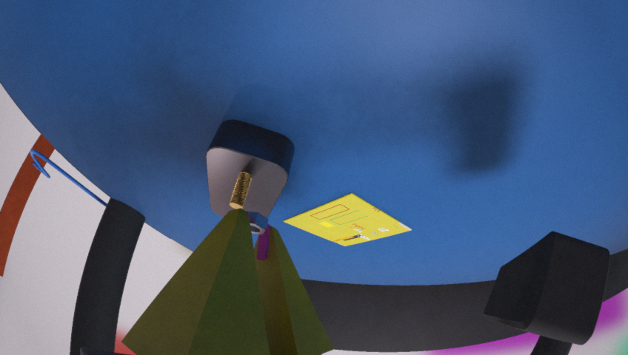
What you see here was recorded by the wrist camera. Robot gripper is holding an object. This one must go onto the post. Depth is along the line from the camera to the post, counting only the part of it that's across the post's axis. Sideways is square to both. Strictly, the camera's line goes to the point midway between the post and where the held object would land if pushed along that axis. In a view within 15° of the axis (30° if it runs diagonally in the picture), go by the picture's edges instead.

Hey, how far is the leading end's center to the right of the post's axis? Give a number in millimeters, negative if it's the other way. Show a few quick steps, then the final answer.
Leading end at (256,217), post at (235,206)
Gap along the axis ≈ 2.6 mm
Pushed straight on, it lands at (257,211)
Its miss has a component of 22.4 px to the right
Scale that way ≈ 2.45 px/mm
Offset = 22.4 / 2.45 = 9.1 mm
Answer: 9.1
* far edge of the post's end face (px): (235,208)
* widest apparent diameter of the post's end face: 14 px
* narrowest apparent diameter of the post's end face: 5 px
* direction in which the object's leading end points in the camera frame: [0.17, -0.79, 0.58]
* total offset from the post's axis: 9.2 mm
